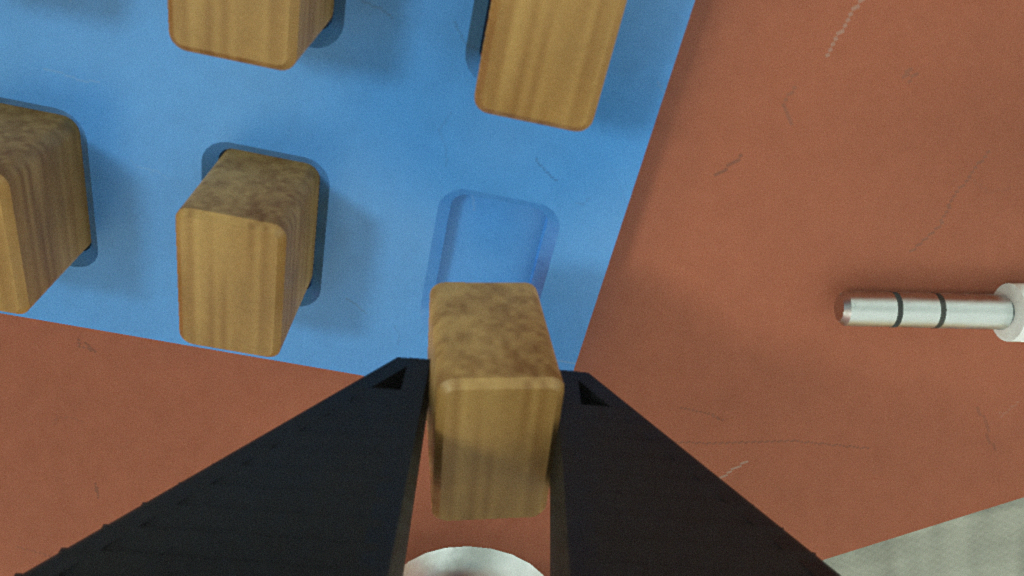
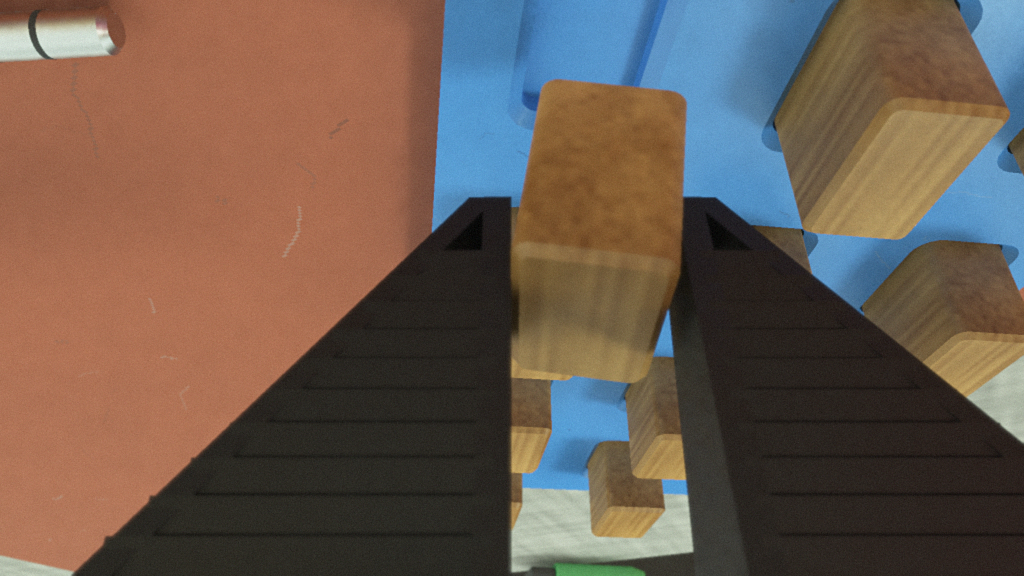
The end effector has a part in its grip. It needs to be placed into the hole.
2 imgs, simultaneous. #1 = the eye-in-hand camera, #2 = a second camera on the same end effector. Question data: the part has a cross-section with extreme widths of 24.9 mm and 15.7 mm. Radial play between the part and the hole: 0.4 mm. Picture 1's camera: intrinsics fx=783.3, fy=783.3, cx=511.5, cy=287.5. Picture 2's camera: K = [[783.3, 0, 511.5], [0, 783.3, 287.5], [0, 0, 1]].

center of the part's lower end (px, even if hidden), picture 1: (478, 347)
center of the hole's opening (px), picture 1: (487, 271)
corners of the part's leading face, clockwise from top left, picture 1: (436, 284), (530, 284), (516, 403), (431, 405)
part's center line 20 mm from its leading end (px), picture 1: (493, 439)
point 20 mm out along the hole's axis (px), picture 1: (480, 342)
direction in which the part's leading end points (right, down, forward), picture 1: [-0.13, -0.54, 0.83]
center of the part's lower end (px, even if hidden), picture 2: (604, 157)
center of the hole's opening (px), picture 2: (592, 54)
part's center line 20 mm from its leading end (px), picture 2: (588, 299)
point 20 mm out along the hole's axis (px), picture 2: (602, 165)
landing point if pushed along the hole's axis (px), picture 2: (594, 48)
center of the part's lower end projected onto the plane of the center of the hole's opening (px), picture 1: (485, 276)
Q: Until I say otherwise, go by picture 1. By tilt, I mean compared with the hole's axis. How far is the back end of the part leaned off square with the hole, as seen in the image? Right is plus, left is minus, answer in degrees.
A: 9°
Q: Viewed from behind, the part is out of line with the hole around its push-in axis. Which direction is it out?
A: Counterclockwise
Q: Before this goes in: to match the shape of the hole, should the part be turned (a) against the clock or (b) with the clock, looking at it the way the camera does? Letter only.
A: b
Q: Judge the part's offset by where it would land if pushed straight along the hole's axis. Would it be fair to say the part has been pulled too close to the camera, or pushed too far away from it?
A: pushed
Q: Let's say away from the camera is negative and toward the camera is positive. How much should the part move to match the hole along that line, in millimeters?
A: +1.1 mm
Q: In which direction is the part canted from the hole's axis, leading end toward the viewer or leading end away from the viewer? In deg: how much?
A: away, 1 deg
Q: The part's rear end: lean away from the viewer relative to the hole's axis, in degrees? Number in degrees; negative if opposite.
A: -1
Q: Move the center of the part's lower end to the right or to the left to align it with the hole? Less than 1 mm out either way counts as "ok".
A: ok
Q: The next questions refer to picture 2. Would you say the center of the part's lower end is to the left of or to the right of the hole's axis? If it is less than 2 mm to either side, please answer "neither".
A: neither
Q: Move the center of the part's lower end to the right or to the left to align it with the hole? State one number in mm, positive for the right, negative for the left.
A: -0.4
